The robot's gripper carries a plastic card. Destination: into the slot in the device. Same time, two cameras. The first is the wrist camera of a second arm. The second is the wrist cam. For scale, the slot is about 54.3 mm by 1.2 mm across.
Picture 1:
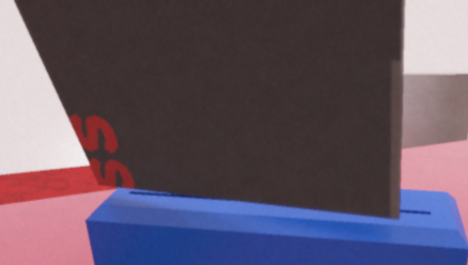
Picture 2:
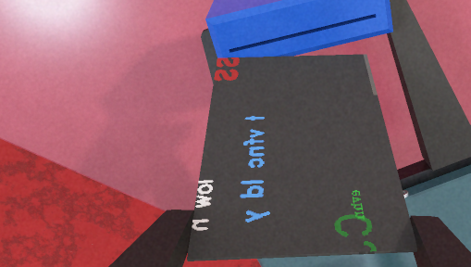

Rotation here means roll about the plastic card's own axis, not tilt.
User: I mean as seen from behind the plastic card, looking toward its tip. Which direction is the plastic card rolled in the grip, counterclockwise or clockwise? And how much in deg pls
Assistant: Counterclockwise, 1 degree
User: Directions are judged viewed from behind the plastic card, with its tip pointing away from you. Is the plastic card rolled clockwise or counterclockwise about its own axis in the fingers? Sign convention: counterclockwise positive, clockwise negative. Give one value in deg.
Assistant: 1
